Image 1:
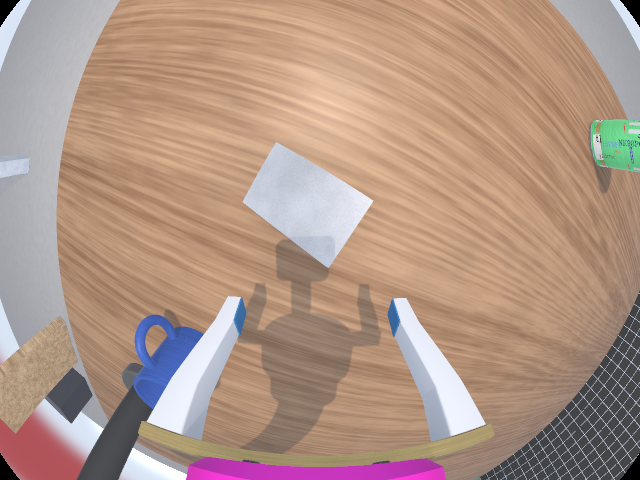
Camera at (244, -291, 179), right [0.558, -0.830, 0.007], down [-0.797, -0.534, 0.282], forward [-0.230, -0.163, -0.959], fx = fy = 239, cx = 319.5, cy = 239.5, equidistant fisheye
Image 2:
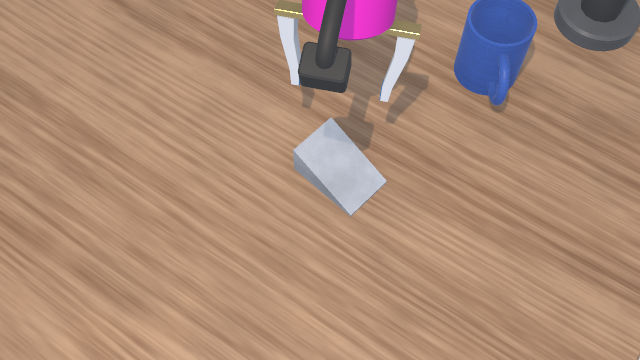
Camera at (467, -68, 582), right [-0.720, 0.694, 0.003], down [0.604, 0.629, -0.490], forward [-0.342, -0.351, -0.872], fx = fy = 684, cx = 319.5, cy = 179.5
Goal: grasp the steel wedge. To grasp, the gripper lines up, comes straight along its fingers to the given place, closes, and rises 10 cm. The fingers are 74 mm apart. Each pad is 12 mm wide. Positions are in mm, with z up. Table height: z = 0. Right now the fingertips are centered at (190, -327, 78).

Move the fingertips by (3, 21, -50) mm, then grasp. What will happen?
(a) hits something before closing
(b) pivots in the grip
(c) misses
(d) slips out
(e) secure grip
d

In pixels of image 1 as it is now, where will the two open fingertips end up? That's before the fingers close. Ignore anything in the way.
(240, 248) and (348, 249)

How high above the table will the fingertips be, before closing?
27 mm

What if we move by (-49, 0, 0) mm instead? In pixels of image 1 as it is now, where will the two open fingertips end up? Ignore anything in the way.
(213, 356) and (333, 365)

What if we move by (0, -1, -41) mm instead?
(262, 273) and (373, 274)

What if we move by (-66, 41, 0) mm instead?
(154, 335) and (258, 351)

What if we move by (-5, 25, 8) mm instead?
(194, 293) and (347, 299)
